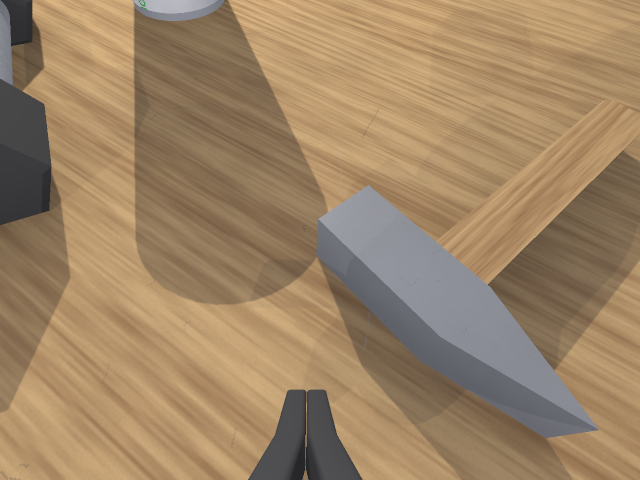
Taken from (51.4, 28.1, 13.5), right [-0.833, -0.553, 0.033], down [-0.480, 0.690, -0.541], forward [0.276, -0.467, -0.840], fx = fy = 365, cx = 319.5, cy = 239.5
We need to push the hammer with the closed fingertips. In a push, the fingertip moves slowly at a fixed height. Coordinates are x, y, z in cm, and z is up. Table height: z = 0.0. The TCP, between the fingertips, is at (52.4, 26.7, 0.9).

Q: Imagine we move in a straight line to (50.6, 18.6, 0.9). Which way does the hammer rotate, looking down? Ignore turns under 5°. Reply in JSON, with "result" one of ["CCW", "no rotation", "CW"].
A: {"result": "no rotation"}
